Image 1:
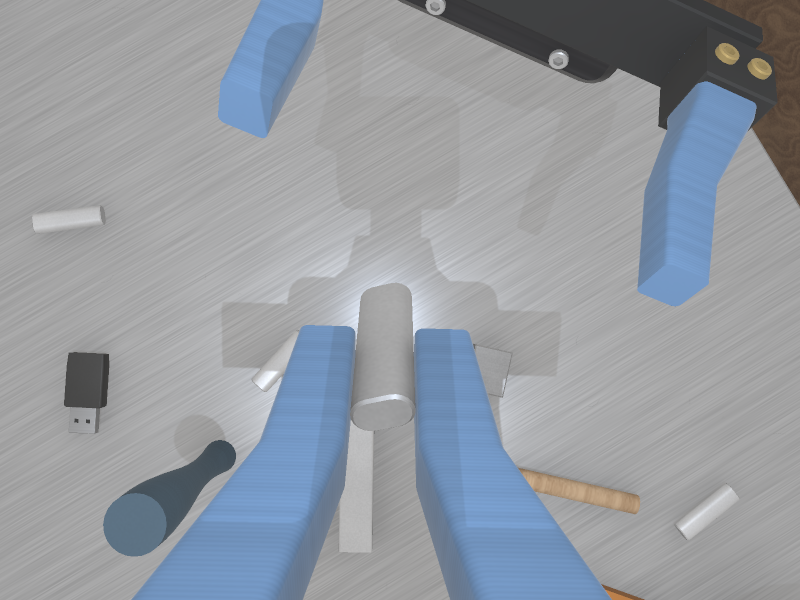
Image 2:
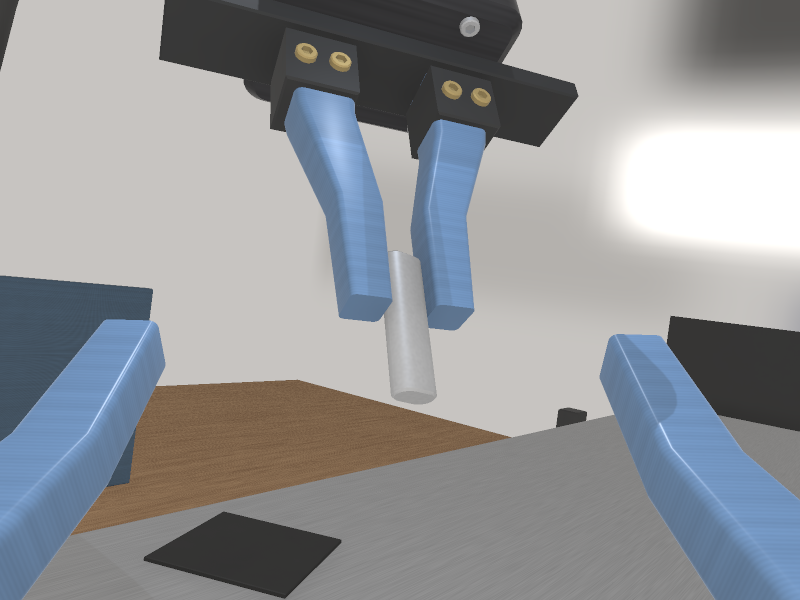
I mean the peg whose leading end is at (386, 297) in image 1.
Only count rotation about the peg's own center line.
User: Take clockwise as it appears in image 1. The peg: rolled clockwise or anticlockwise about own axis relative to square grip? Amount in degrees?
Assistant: 16.7 degrees anticlockwise
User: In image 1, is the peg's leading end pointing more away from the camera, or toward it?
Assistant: Away
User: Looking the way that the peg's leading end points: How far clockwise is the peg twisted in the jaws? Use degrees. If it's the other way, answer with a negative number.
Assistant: -16.7
